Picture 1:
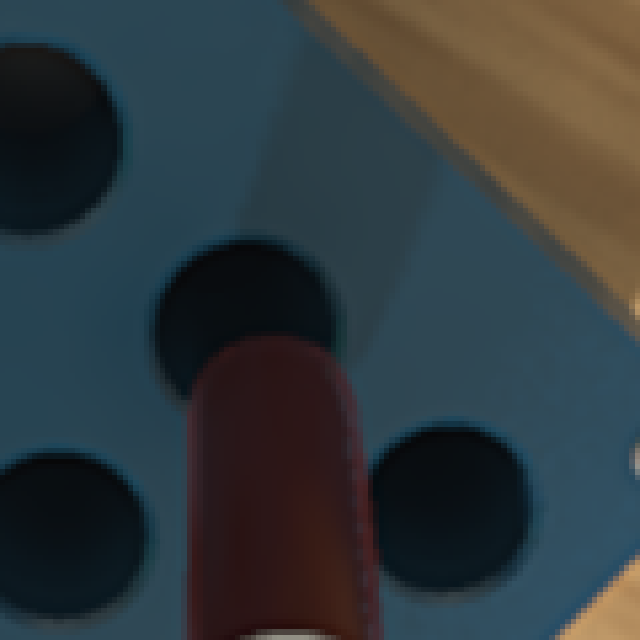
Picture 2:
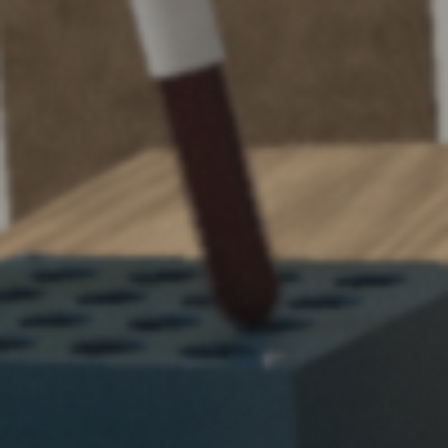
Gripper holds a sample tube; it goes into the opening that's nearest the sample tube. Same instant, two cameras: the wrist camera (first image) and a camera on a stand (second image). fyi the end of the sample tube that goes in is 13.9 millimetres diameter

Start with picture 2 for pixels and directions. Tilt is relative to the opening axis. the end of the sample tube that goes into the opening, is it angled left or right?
right
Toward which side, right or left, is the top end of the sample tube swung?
left
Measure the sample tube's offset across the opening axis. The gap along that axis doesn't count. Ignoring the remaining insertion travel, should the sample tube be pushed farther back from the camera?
Yes.
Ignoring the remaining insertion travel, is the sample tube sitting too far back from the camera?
No.
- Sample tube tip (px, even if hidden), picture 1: (271, 385)
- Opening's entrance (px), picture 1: (245, 334)
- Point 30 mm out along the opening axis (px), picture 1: (276, 439)
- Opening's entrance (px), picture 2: (274, 324)
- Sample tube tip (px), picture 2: (256, 327)
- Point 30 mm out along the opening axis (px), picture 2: (264, 169)
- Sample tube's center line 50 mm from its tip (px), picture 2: (189, 72)
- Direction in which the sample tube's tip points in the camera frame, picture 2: [0.23, 0.95, 0.19]
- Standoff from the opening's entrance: 0.4 mm
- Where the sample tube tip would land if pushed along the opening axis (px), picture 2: (256, 329)
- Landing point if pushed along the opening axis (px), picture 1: (270, 384)
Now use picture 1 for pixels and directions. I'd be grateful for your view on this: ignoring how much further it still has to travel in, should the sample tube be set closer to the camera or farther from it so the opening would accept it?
closer
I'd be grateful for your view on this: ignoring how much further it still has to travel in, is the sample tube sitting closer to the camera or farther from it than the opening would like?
farther
